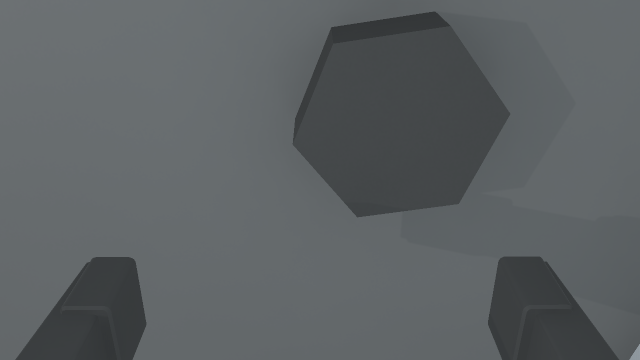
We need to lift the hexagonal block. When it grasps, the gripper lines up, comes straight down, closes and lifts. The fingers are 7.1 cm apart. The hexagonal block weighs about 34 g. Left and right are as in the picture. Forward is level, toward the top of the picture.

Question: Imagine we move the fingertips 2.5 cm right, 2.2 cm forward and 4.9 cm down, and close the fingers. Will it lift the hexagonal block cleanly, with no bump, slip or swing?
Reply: Yes

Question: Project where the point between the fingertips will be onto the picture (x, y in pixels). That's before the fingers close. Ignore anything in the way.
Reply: (411, 109)
